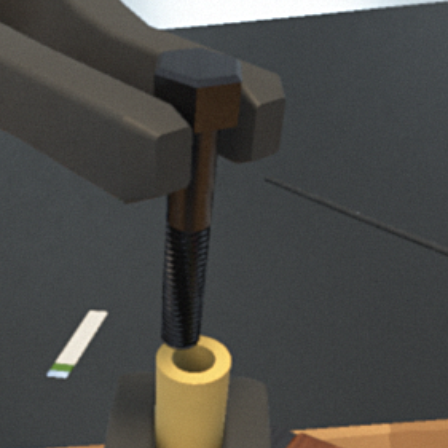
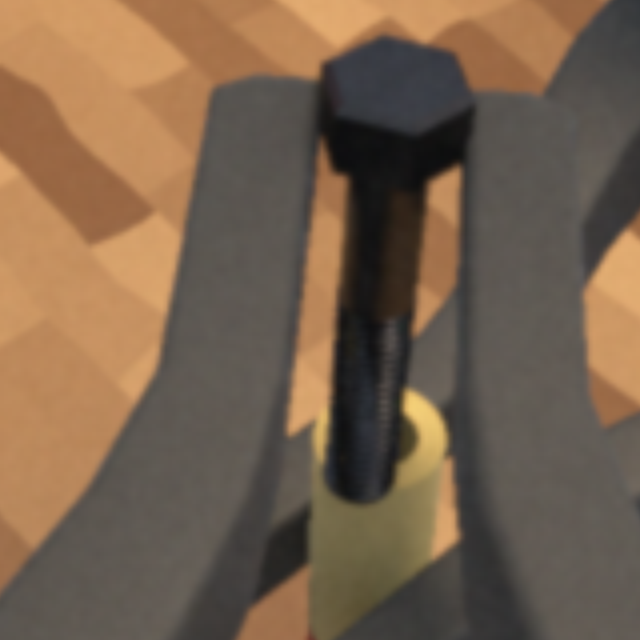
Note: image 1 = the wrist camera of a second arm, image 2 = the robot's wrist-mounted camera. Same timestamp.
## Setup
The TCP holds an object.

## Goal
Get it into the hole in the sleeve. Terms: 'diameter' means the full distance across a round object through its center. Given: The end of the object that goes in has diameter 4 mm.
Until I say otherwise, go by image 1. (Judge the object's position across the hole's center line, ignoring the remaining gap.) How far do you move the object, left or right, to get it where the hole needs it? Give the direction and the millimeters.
1 mm right
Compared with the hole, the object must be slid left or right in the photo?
Right
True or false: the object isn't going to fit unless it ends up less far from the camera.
True
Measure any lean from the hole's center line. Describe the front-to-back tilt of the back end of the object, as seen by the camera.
Leaning toward the camera
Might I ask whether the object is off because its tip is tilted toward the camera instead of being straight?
No
